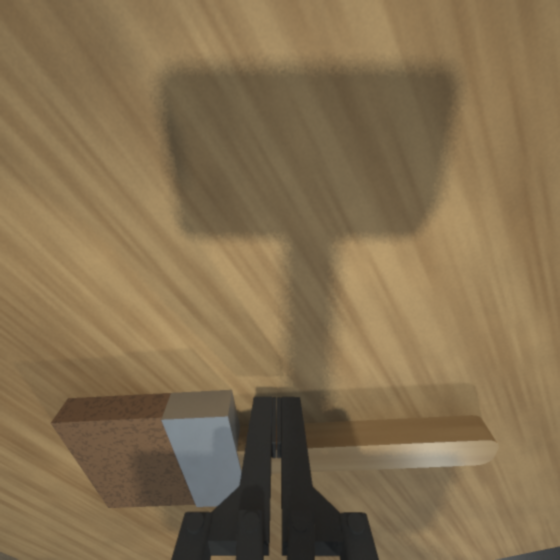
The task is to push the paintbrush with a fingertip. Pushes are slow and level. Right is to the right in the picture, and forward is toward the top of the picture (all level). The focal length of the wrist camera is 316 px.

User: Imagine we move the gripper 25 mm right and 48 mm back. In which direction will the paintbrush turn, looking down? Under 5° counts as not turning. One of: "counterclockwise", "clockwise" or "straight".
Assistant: clockwise
